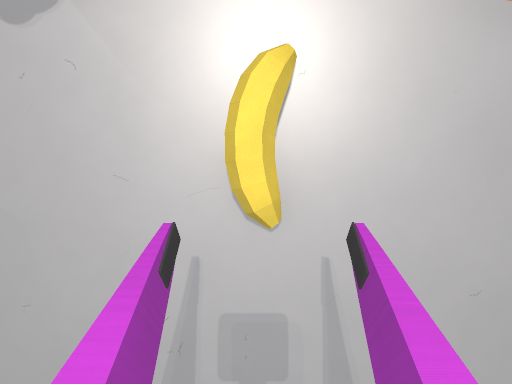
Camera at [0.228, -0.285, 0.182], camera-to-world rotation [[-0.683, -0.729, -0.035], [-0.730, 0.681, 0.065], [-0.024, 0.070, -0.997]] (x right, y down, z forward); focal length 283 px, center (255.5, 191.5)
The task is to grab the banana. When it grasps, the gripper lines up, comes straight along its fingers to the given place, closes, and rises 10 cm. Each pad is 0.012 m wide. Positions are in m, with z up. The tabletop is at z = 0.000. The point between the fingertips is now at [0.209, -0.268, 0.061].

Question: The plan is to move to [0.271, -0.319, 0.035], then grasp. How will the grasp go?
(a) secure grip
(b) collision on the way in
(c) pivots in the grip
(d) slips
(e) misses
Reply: e

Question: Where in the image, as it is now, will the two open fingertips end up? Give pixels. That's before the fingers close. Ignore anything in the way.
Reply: [179, 65] and [326, 63]

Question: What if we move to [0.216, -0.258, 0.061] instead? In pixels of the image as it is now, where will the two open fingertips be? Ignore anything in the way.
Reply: [149, 234] and [319, 235]

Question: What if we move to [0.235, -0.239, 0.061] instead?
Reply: [90, 231] and [258, 232]
